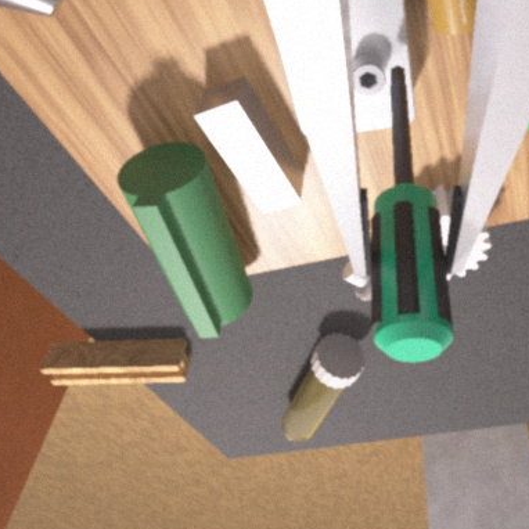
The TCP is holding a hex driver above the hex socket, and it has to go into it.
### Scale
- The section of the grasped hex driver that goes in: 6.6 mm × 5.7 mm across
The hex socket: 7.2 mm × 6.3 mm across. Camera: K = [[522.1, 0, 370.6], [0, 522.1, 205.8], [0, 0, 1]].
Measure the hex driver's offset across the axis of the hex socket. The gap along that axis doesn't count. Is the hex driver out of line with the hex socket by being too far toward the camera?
Yes

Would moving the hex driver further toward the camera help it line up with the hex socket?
No

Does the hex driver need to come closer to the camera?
No.

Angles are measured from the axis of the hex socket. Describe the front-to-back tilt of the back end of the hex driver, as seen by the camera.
Leaning away from the camera

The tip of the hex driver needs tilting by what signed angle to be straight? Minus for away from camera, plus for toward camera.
-7°

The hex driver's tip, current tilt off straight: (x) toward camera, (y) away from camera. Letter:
x

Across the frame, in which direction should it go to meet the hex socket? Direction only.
left
